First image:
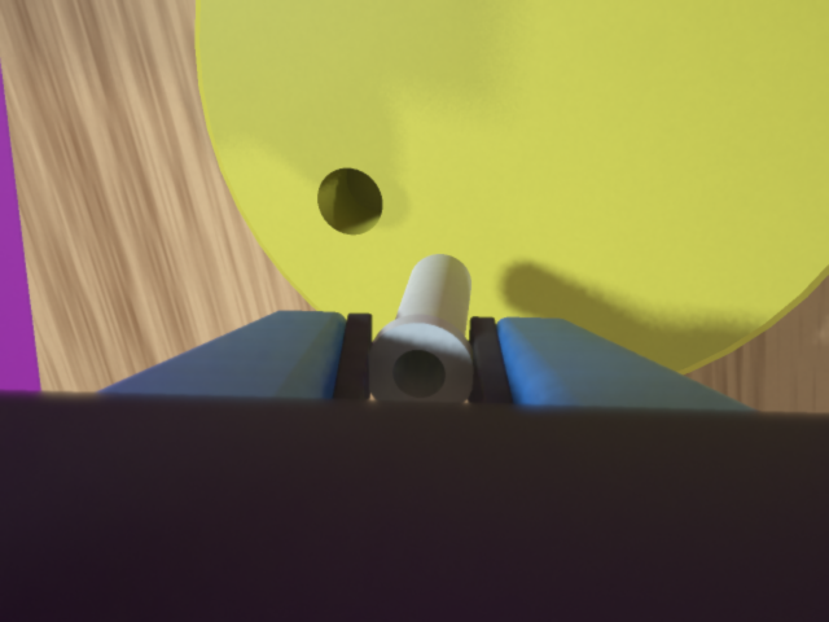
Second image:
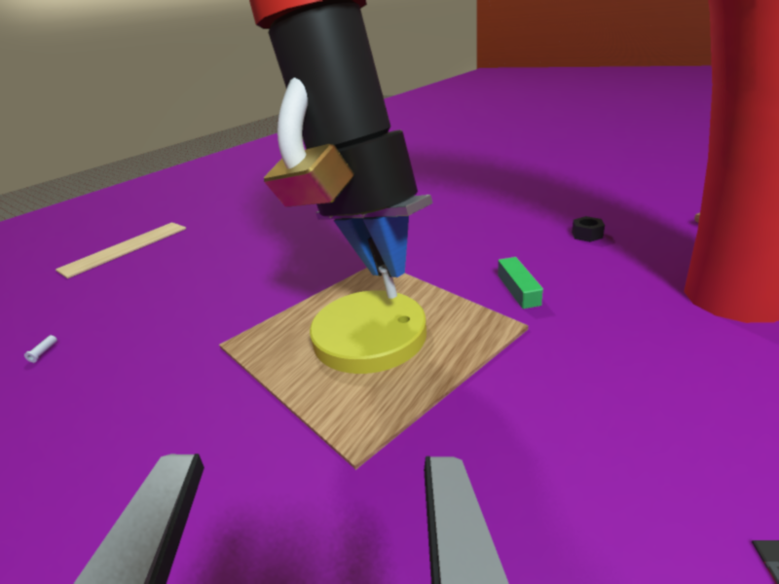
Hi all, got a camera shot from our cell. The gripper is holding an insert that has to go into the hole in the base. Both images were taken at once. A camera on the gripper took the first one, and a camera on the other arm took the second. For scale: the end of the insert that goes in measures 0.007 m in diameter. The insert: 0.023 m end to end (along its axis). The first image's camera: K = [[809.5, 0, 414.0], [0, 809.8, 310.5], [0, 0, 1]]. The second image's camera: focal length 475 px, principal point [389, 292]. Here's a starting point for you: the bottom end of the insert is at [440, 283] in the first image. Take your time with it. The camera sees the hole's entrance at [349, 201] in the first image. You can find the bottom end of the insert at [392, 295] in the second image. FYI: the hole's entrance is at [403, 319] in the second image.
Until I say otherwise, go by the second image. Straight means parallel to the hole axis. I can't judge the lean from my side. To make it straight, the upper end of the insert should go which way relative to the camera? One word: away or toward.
toward
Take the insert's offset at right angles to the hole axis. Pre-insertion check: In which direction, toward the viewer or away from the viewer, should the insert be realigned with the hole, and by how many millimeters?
Toward the viewer, 14 mm
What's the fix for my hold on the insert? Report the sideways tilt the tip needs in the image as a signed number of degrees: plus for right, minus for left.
-6°
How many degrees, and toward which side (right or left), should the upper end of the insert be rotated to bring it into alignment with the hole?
6° to the right
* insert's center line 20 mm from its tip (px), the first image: [422, 357]
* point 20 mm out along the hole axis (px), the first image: [290, 250]
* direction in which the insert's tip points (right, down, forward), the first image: [0.11, -0.36, 0.93]
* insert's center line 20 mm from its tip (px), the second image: [386, 271]
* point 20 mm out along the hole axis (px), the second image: [401, 295]
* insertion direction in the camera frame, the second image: [0.10, 0.85, 0.52]
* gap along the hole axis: 12 mm
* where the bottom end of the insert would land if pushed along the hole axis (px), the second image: [393, 309]
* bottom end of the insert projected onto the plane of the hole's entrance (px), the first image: [460, 251]
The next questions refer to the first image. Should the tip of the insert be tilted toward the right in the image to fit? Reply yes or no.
yes
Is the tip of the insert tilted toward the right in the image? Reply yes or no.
no
